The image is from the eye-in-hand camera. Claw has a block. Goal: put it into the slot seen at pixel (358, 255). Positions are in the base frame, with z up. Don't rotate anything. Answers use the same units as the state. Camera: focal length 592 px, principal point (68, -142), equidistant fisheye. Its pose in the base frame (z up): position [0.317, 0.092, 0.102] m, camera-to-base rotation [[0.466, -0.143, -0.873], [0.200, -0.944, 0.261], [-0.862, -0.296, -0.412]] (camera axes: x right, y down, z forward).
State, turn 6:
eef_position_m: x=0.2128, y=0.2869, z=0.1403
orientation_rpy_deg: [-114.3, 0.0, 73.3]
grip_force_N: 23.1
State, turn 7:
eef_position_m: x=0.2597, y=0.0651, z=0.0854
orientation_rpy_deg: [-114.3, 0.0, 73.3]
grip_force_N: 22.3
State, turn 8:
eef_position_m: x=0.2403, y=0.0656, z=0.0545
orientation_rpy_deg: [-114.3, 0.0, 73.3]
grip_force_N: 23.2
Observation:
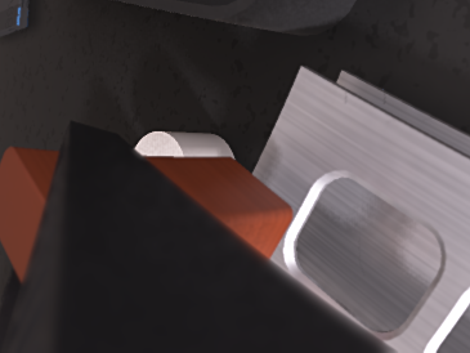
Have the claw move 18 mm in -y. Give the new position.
x=0.2403, y=0.0476, z=0.0545

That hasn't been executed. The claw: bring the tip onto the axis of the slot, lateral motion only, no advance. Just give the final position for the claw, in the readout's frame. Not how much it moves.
x=0.2609, y=0.0626, z=0.0545
